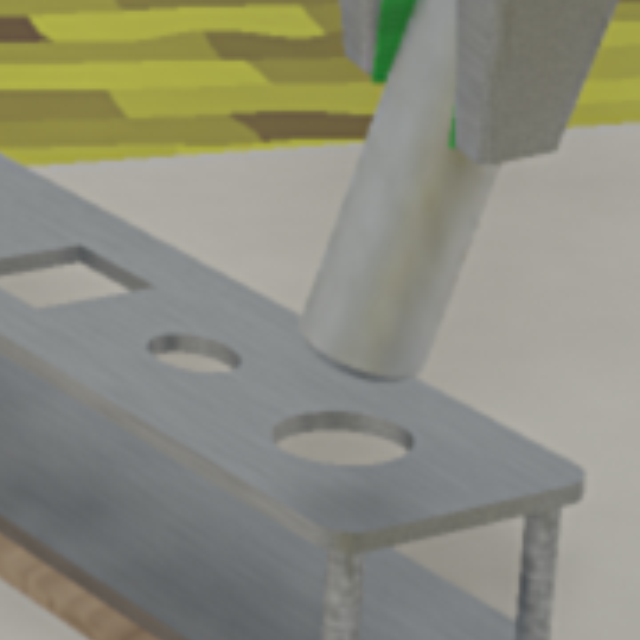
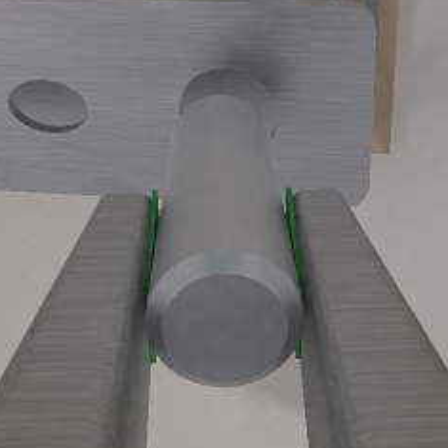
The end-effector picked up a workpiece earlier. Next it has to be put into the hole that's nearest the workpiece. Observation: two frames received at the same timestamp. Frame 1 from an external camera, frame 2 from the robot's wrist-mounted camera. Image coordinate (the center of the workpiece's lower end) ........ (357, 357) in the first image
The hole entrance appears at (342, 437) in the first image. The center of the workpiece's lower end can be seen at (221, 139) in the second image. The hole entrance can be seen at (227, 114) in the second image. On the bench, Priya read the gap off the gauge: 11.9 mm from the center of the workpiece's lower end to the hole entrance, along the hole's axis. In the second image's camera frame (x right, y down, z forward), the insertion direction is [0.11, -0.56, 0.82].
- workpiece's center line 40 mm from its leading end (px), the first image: (454, 95)
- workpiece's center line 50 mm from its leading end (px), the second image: (223, 256)
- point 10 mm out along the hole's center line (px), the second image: (219, 139)
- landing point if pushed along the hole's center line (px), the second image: (231, 110)
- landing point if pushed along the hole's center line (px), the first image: (351, 438)
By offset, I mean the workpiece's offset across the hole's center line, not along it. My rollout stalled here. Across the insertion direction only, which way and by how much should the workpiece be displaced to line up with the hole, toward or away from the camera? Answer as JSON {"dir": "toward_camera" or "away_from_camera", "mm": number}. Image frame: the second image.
{"dir": "away_from_camera", "mm": 1.2}
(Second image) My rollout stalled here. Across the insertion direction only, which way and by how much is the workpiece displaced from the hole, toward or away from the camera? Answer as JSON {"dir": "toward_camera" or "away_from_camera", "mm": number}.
{"dir": "toward_camera", "mm": 1.2}
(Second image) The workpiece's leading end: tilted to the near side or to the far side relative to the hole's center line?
far side
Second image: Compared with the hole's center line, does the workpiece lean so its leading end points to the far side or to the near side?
far side
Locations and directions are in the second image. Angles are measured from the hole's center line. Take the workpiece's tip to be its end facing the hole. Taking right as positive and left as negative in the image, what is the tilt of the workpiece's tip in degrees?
-6°
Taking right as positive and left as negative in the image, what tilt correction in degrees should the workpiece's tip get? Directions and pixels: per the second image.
6°
